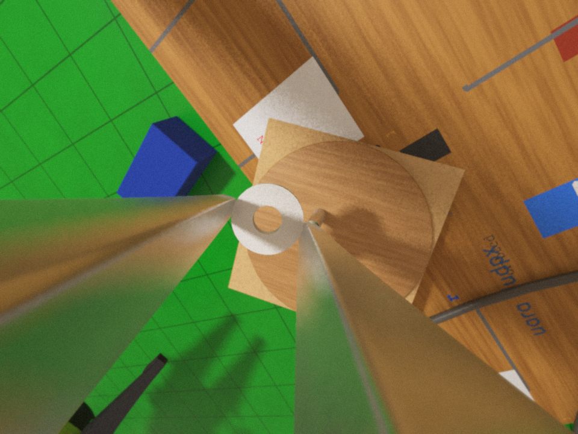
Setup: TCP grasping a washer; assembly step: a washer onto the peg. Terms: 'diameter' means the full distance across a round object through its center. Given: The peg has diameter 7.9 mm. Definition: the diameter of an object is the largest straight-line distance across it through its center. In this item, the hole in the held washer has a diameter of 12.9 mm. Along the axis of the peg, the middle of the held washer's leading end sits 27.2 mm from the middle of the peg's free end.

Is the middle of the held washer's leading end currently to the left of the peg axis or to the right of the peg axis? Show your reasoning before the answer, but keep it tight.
Leading end at (268, 217), peg at (311, 228)
Gap along the axis ≈ 27.2 mm
Pushed straight on, it lands at (281, 208)
Its miss has a component of 30.3 px left
Scale that way ≈ 1.85 px/mm
Offset = 30.3 / 1.85 = 16.4 mm
Answer: Left

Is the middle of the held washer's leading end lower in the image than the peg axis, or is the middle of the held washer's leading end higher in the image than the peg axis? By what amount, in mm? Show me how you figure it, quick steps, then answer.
Leading end at (268, 217), peg at (311, 228)
Gap along the axis ≈ 27.2 mm
Pushed straight on, it lands at (281, 208)
Its miss has a component of 18.9 px toward the top of the picture
Scale that way ≈ 1.84 px/mm
Offset = 18.9 / 1.84 = 10.3 mm
Answer: 10.3 mm higher

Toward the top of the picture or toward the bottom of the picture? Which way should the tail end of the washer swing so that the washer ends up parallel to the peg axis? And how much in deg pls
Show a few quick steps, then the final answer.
Leading end at (268, 217)
10 mm back along its center line: (266, 222)
If it were straight, that would be at (262, 222)
The difference has a component of 0.3 px toward the bottom of the picture
At about 2.33 px/mm, that's 0.3 / 2.33 = 0.1 mm
Its tail end leans asin(0.1 / 10) = 1° that way, so its leading end points toward the top of the picture
Answer: 1 degree up

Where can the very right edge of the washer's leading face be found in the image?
(303, 217)

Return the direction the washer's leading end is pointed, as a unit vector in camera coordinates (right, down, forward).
[0.02, -0.21, 0.98]

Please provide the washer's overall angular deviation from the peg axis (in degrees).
11

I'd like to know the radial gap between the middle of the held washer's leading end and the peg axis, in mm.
19.3
